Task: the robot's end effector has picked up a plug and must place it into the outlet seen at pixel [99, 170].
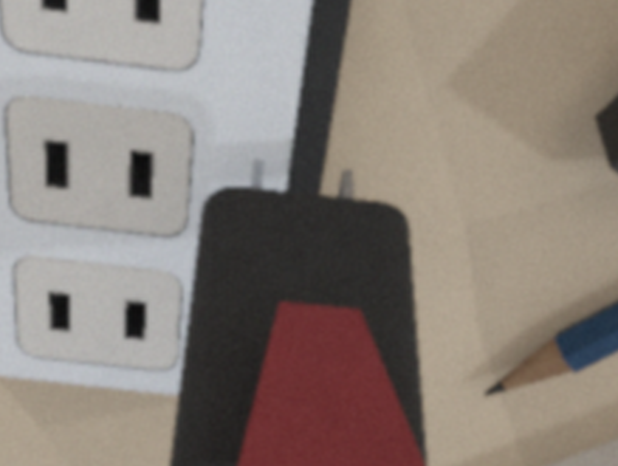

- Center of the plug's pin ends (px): (300, 180)
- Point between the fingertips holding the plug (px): (298, 426)
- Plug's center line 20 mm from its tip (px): (298, 270)
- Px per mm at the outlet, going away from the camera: 5.6
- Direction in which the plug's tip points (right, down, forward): [0.03, -0.71, 0.70]
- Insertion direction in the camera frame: [0.04, -0.68, 0.73]
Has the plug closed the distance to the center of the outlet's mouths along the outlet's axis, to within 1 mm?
No
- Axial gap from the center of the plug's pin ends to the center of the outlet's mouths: 7.7 mm
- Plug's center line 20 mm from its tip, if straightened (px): (296, 265)
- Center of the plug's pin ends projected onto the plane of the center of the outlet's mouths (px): (302, 151)
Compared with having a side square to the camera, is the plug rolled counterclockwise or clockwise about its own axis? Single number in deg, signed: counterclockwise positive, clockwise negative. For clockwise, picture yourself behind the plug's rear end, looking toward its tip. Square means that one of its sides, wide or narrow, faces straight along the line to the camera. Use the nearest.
-5.7
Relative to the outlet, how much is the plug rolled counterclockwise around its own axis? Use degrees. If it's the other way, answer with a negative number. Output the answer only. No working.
0.0
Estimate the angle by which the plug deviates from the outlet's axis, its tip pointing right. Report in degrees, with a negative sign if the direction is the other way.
-0.9
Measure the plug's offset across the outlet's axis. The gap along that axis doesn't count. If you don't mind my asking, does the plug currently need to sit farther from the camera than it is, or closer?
farther
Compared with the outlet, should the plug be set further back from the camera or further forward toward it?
Further back
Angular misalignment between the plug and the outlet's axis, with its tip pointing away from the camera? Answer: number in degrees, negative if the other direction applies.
-2.1
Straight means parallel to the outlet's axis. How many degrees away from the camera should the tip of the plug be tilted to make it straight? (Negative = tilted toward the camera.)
2.1°
